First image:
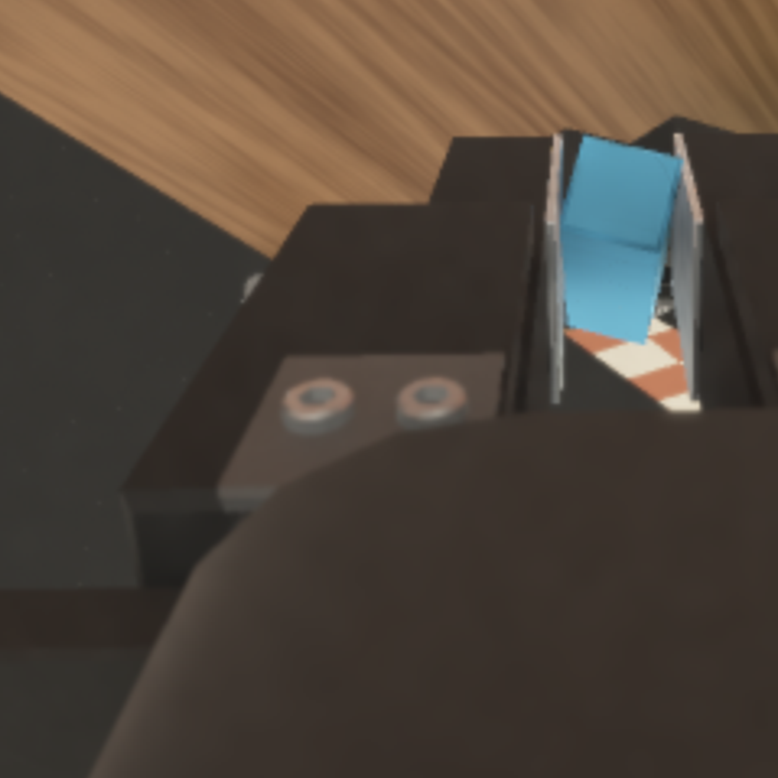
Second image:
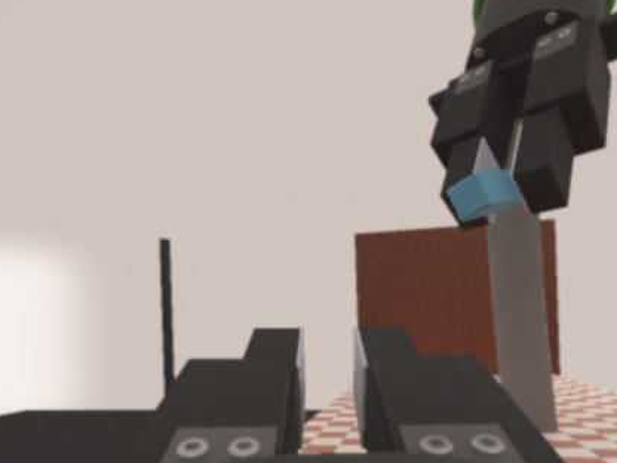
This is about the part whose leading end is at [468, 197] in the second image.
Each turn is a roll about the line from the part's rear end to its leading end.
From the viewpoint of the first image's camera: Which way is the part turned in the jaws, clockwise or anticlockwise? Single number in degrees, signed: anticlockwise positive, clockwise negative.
-15.3

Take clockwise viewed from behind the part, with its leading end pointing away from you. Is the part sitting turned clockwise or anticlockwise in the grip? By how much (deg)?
Clockwise, 15.3 deg
